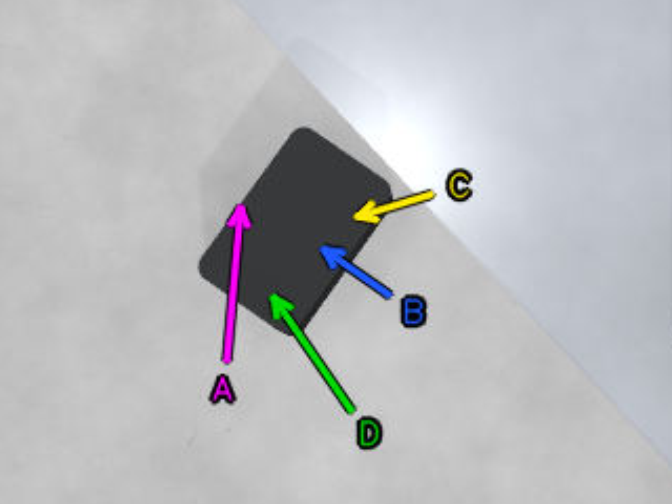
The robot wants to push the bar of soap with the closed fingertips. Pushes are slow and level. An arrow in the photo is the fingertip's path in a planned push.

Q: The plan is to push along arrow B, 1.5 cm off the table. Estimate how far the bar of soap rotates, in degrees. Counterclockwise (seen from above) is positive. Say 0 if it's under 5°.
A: 0
